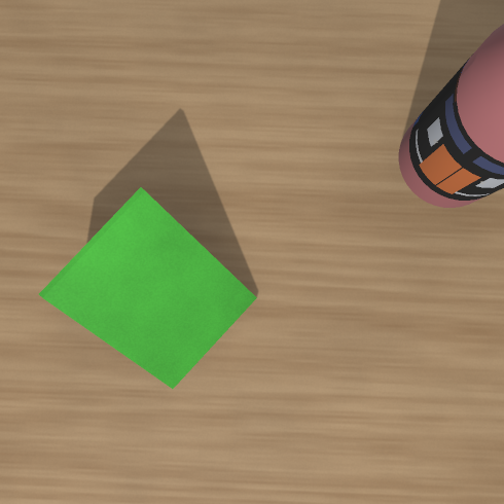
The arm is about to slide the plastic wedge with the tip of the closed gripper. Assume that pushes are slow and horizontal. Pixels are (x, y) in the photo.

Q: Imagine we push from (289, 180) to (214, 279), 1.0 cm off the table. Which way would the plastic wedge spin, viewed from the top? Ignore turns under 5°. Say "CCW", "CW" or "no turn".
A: CW
